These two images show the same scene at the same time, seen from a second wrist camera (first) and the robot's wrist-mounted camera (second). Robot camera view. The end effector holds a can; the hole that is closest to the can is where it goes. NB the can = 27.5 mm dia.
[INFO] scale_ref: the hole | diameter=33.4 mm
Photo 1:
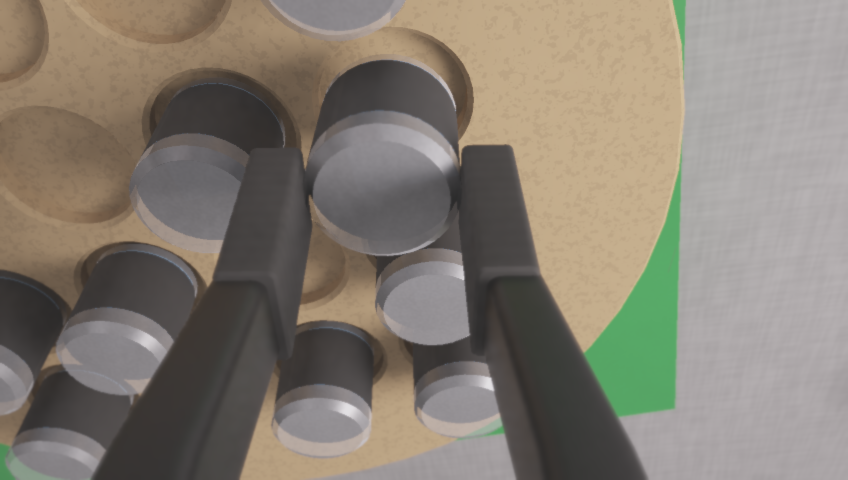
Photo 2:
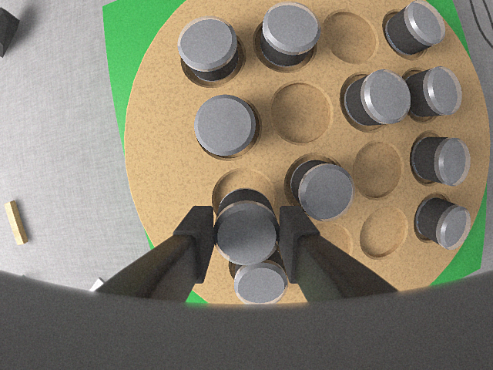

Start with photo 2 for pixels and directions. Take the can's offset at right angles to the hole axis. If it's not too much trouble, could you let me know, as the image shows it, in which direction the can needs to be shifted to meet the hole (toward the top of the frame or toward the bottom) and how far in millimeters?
Toward the top of the frame, 4.1 mm

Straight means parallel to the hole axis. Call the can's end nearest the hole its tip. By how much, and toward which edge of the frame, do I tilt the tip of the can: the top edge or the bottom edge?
2° toward the bottom edge
